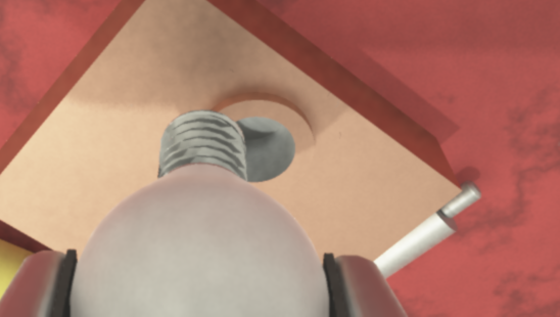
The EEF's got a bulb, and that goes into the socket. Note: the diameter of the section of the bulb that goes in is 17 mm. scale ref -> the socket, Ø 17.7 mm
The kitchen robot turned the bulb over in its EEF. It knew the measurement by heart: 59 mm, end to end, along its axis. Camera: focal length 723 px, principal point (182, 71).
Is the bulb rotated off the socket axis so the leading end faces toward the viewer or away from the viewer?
toward
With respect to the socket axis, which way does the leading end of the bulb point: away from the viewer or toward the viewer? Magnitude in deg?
3° toward
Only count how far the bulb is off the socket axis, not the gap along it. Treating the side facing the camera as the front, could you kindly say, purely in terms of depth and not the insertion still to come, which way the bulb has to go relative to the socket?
Toward the back
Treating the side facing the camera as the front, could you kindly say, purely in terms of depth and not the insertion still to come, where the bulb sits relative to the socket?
In front of it
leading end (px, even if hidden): (203, 141)
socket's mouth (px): (255, 150)
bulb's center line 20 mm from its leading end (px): (201, 212)
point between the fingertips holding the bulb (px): (199, 265)
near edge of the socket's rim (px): (254, 116)
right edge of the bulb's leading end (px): (242, 140)
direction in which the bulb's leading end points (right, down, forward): [0.04, -0.54, 0.84]
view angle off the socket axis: 36°
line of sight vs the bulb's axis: 38°
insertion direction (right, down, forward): [0.03, -0.49, 0.87]
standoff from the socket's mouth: 13.1 mm
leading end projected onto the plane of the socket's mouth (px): (203, 106)
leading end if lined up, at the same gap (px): (259, 187)
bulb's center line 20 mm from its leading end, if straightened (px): (202, 207)
